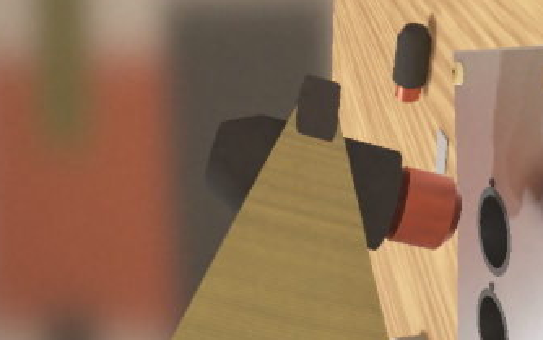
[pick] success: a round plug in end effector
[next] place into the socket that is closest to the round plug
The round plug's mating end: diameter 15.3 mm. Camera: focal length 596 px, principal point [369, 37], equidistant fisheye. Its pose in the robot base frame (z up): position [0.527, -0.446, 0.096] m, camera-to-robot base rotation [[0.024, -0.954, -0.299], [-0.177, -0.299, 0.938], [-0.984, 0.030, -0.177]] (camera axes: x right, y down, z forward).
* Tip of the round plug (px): [451, 215]
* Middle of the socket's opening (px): [493, 231]
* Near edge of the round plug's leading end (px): [460, 214]
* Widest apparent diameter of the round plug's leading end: 52 px
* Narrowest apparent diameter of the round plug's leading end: 17 px
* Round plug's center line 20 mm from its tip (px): [356, 193]
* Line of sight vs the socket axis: 69°
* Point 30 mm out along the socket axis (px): [353, 247]
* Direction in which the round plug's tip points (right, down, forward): [0.95, 0.27, 0.11]
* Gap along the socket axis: 10 mm
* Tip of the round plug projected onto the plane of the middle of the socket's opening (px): [498, 209]
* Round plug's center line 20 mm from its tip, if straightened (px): [353, 224]
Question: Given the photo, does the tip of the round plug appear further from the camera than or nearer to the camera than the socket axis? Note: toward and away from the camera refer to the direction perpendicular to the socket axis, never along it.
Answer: Nearer
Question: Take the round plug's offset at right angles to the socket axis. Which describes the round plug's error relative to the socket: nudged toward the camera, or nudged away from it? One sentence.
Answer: It's nudged toward the camera.
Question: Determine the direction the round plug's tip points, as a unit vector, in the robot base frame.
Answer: [-0.27, -0.15, -0.95]
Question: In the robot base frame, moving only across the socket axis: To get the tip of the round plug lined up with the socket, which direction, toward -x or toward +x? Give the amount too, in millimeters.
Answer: 6 mm -x
